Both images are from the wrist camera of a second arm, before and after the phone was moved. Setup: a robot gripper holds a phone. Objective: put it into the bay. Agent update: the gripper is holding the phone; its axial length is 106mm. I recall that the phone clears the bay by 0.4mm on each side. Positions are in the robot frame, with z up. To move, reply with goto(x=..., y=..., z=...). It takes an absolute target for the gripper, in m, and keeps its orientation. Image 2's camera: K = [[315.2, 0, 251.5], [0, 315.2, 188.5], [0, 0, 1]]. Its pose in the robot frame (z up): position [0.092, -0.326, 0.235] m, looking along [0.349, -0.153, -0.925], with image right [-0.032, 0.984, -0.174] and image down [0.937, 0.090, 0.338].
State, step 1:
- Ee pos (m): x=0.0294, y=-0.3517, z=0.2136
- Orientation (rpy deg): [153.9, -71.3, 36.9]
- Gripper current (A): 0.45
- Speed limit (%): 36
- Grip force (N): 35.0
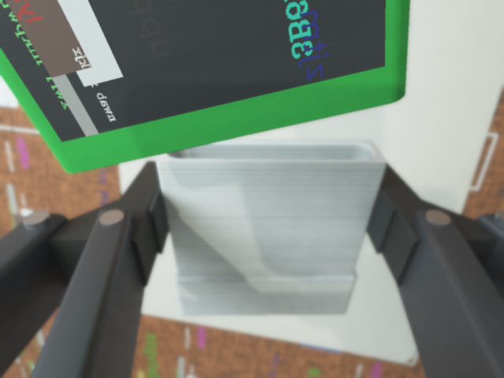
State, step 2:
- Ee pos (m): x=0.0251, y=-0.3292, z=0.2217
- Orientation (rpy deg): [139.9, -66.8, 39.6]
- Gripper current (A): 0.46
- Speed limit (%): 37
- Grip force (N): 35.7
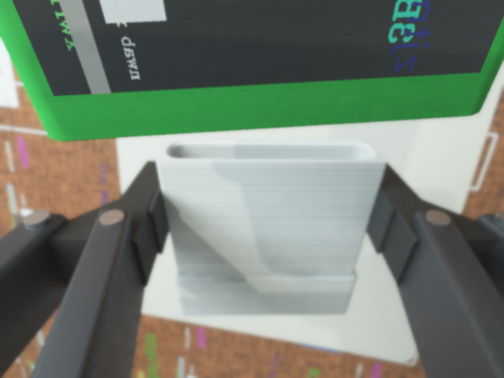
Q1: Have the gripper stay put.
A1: goto(x=0.0251, y=-0.3292, z=0.2217)
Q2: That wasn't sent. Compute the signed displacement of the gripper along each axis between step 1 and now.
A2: x=-0.0043, y=0.0225, z=0.0081
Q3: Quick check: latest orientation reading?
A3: [139.9, -66.8, 39.6]
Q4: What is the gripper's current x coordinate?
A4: 0.0251
